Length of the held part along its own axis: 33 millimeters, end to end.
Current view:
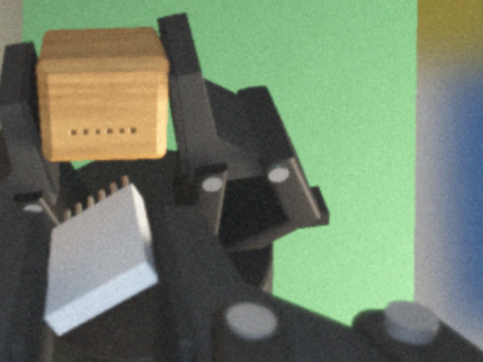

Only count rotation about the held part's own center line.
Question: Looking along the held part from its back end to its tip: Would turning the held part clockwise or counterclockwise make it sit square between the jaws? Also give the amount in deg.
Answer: clockwise, 31°
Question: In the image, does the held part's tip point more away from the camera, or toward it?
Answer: away
